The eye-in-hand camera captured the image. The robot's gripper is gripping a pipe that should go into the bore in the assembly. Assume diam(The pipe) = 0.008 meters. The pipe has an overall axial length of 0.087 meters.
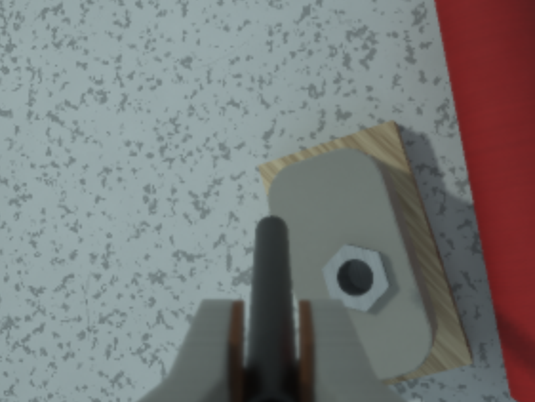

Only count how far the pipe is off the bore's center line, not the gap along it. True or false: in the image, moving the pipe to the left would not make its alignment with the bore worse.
False
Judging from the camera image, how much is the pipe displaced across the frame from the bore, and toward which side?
14 mm toward the left
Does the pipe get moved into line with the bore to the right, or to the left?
right
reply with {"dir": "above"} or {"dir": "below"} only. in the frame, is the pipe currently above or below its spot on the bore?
{"dir": "above"}
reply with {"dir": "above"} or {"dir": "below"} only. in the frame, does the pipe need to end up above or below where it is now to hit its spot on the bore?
{"dir": "below"}
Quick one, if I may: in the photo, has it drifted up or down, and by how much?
Up, 14 mm
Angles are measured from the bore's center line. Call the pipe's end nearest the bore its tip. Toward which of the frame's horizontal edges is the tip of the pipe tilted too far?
Toward the top edge
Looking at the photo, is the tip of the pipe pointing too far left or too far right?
It's pointing too far left.
